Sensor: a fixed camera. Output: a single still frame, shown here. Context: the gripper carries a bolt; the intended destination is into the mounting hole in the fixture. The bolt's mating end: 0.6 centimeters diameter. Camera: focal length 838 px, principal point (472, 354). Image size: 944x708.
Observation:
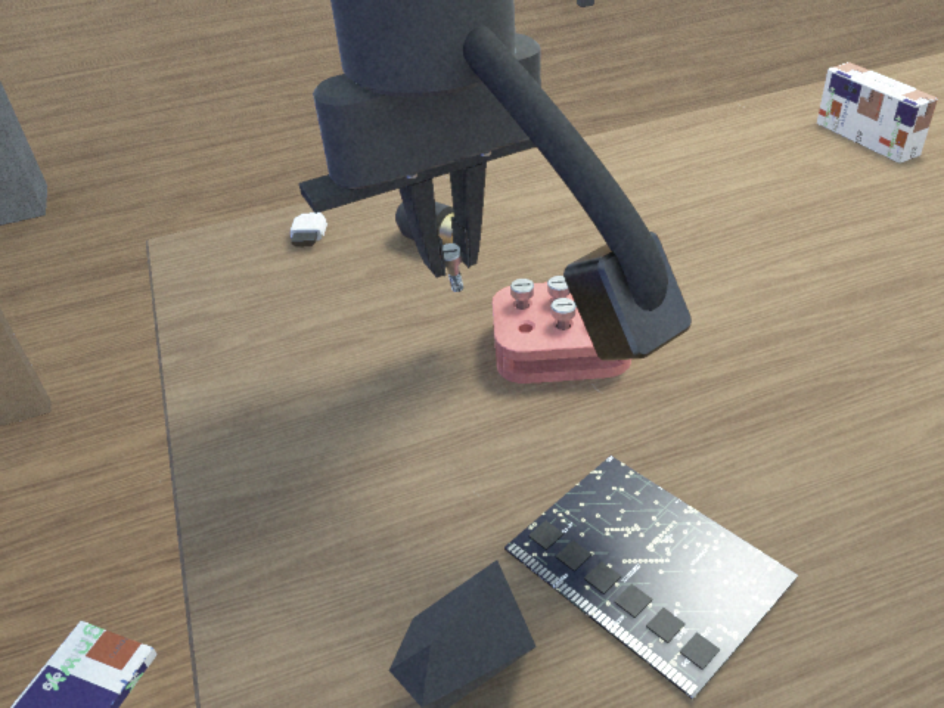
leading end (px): (457, 288)
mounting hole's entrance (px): (525, 326)
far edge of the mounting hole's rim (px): (524, 321)
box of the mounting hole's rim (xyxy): [518, 321, 532, 331]
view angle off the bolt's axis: 43°
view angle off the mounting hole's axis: 51°
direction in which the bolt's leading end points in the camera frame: [0.14, 0.61, 0.78]
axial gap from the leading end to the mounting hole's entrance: 9.3 mm
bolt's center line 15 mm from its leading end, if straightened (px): (455, 262)
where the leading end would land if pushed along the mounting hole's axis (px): (459, 303)

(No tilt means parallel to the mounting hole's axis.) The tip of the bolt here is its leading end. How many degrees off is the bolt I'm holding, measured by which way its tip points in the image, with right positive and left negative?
5°

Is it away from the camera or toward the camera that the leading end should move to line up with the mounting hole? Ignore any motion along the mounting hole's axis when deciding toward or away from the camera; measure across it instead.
toward

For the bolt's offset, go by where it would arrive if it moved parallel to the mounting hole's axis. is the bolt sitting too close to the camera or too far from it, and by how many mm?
too far from the camera, 21.5 mm

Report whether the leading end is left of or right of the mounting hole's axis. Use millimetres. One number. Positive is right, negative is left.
-31.0

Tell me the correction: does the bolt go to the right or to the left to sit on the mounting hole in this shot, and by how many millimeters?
To the right, 31.0 millimeters

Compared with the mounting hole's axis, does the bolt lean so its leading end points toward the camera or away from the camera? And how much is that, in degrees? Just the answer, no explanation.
11° away
